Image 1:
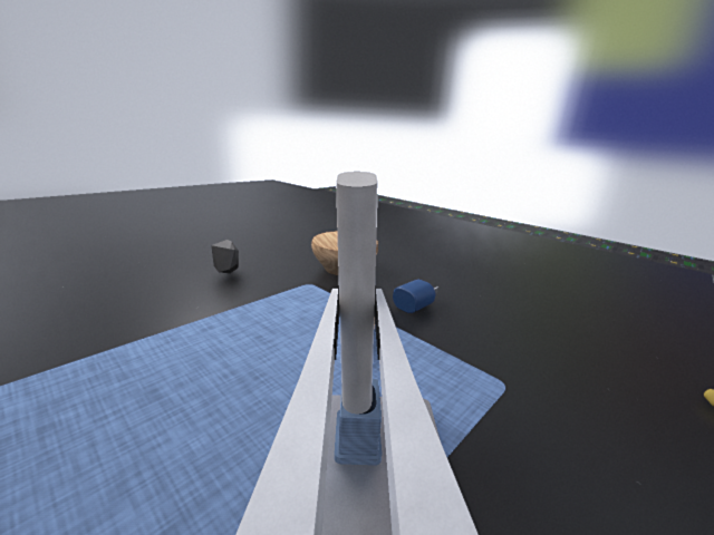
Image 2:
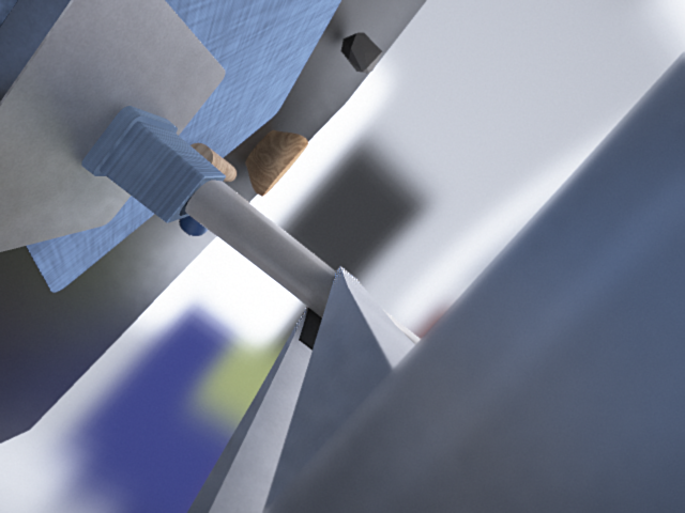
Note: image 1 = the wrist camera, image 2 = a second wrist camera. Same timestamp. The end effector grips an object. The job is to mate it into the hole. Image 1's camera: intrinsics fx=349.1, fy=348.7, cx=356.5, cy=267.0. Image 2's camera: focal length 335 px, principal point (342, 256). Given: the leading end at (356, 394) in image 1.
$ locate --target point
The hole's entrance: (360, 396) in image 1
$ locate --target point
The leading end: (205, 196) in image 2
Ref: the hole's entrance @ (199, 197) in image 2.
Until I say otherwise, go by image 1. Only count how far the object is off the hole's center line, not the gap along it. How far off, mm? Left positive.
1.9 mm
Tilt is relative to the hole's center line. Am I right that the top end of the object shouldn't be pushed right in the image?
No
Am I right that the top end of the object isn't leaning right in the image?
Yes
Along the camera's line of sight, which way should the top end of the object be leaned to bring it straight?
Away from the camera
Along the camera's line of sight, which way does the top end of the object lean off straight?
Toward the camera
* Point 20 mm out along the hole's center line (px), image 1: (362, 364)
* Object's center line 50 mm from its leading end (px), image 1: (356, 315)
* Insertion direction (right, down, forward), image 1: [-0.05, 0.93, 0.37]
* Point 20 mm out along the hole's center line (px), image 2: (243, 233)
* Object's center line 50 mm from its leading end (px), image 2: (314, 282)
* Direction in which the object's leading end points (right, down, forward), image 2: [-0.77, -0.62, -0.11]
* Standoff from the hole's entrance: 1.5 mm
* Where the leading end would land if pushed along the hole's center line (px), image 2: (202, 193)
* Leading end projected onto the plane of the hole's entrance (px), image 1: (356, 397)
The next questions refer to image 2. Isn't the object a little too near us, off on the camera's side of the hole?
Yes
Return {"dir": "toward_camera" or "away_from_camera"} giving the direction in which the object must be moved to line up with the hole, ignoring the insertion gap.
{"dir": "away_from_camera"}
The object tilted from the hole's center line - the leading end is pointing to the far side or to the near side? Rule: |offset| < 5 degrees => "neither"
Far side
